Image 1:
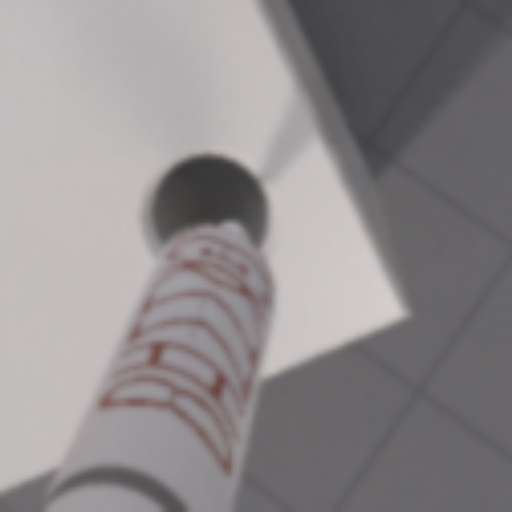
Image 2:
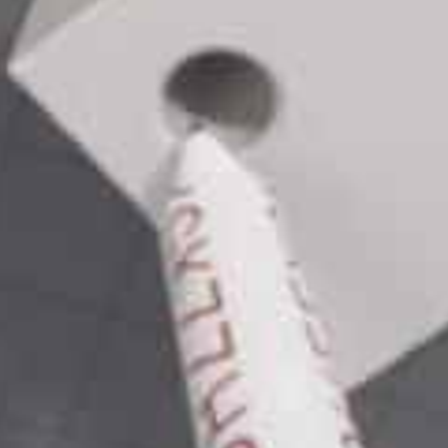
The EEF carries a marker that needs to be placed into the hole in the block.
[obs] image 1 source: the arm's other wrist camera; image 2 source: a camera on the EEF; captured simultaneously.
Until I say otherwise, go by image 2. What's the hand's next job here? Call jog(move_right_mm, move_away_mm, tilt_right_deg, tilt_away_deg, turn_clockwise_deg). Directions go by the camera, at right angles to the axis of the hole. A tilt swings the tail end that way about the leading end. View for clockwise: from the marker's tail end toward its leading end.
jog(3.8, -1.5, -9, -4, 0)
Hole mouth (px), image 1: (210, 218)
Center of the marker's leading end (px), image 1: (236, 226)
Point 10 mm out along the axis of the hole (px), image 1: (211, 246)
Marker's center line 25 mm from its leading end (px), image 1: (216, 284)
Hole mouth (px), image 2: (218, 108)
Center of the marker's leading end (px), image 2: (194, 125)
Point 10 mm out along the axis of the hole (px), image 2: (217, 135)
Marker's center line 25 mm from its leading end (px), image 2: (217, 211)
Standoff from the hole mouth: 4 mm
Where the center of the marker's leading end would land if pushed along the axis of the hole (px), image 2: (195, 115)
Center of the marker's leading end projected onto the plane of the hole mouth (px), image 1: (235, 216)
